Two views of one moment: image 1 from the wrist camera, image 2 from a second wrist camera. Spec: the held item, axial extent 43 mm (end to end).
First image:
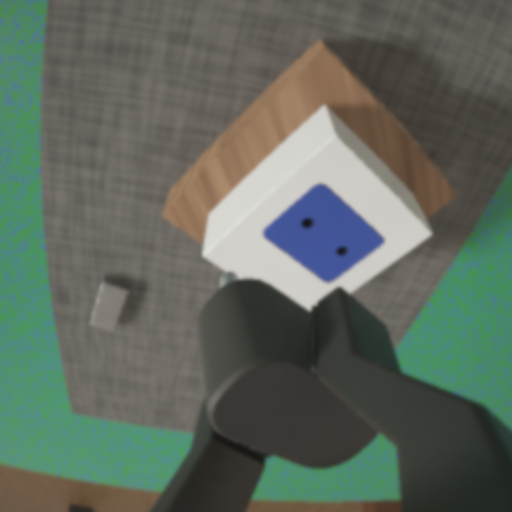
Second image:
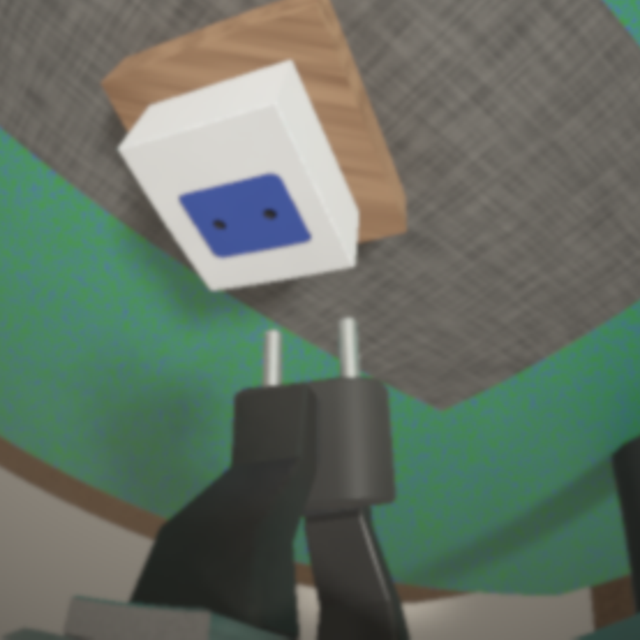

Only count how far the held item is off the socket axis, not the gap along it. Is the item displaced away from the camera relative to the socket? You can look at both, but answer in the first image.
No
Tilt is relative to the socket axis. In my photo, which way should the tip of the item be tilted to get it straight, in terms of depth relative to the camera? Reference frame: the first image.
Toward the camera
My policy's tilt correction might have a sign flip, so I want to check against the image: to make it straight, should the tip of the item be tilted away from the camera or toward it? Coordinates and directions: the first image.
The tip should be tilted toward the camera.
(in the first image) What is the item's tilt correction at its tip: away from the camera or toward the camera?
The tip needs 12° toward the camera.
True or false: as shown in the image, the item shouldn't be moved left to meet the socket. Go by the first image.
True
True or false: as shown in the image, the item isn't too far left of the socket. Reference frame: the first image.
False
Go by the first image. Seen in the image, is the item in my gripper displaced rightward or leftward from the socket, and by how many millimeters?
Leftward, 21.5 mm
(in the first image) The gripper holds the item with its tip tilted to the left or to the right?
The tip is tilted to the left.
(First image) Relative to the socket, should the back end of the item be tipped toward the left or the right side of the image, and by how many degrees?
Toward the left side, 12 degrees
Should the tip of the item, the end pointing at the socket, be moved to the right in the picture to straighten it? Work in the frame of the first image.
Yes
